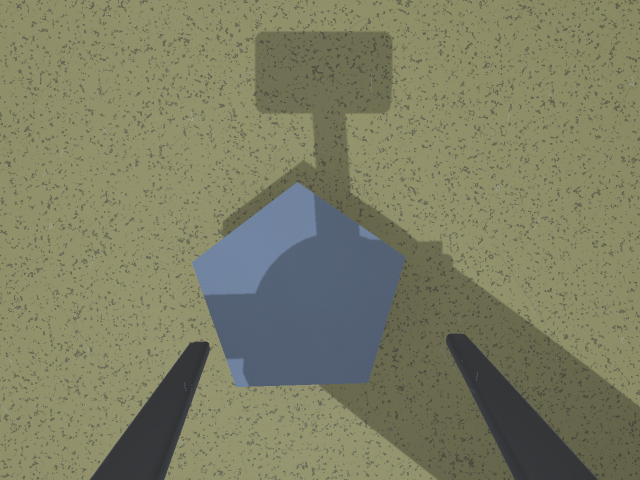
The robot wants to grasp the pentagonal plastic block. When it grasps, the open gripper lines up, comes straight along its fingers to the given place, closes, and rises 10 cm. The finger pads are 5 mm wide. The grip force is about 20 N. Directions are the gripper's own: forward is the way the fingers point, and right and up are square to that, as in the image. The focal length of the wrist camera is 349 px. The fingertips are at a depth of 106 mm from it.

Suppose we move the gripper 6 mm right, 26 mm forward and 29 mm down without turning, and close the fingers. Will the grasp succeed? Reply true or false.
false

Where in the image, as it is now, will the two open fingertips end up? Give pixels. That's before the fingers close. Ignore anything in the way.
(252, 355) and (429, 349)

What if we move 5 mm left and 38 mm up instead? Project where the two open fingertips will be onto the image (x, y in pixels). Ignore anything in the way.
(167, 232) and (447, 225)

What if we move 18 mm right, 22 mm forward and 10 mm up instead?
(273, 279) and (478, 273)

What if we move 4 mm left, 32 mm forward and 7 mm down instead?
(223, 304) and (406, 299)

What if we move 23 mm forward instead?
(225, 302) and (424, 296)

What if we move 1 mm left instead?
(207, 347) and (443, 340)

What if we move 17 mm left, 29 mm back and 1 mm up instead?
(99, 435) and (417, 423)

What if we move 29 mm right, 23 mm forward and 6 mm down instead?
(306, 312) and (498, 306)

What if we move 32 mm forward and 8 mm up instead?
(228, 270) and (419, 265)
